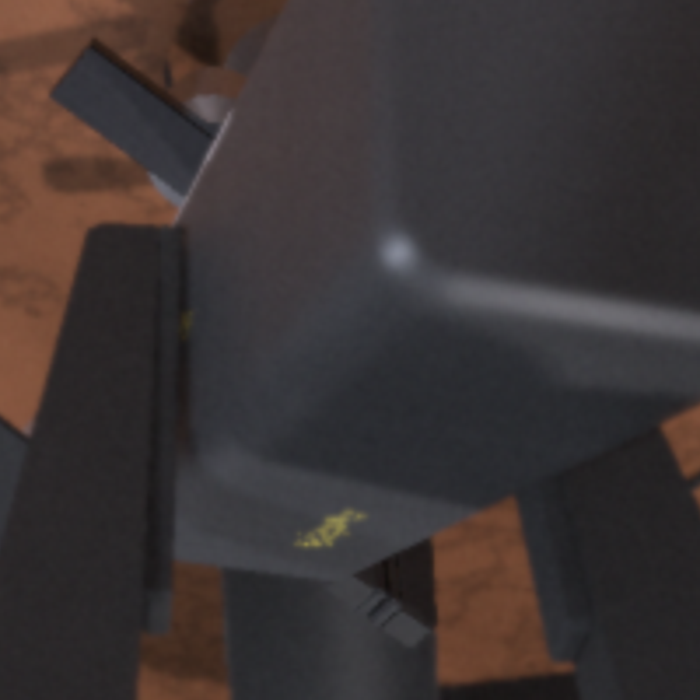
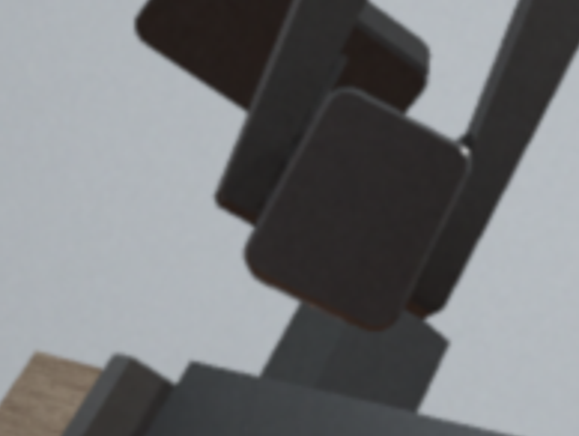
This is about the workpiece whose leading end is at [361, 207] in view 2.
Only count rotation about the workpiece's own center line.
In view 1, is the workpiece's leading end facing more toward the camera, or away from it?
away
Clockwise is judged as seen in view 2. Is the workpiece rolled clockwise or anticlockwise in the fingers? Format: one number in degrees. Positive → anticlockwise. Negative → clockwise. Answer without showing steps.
1.9
